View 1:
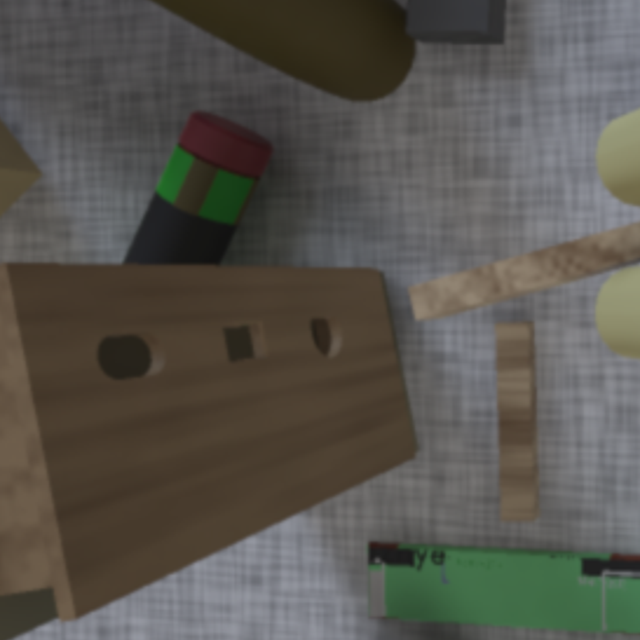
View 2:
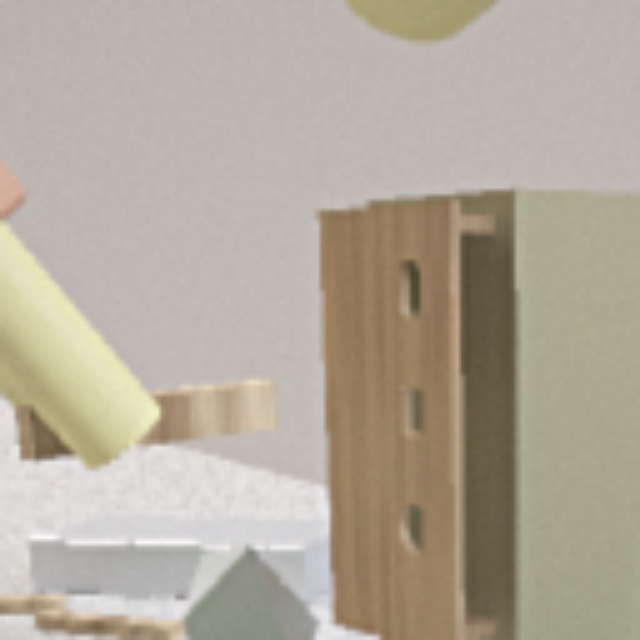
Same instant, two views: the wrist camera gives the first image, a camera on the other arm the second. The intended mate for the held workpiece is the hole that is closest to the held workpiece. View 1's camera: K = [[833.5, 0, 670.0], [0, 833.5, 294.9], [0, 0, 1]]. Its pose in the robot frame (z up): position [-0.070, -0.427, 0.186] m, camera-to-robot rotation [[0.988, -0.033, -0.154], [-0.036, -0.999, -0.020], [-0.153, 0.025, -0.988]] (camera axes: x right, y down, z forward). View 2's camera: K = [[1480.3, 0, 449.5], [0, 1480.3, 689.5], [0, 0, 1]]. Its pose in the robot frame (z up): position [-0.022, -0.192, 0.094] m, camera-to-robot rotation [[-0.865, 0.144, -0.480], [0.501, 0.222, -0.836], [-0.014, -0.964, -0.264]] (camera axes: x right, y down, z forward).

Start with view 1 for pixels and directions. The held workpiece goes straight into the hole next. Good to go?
No. Tilt the held workpiece's back end 4° toward the bottom of the picture and 2° to the near side, pivoting on its leading end. Shift the held workpiece 3.2 mm to the far side. Then guide it straight in.
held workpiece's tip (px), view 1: (423, 303)
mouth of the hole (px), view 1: (246, 341)
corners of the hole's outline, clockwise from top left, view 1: (224, 326), (260, 323), (266, 355), (231, 361)
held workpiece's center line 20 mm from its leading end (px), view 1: (556, 266)
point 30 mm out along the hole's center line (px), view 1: (429, 302)
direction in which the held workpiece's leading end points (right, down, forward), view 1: [-0.96, 0.26, 0.12]
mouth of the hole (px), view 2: (412, 411)
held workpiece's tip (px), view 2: (269, 404)
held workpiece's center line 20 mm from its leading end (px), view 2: (169, 416)
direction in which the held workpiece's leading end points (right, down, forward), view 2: [0.73, -0.23, 0.65]
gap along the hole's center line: 30.6 mm
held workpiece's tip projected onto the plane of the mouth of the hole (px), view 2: (411, 393)
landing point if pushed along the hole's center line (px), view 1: (232, 344)

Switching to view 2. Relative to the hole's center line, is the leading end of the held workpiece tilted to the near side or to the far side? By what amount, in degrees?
far side, 4°

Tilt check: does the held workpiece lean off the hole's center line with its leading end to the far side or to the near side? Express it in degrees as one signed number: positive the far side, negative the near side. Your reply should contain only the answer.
4
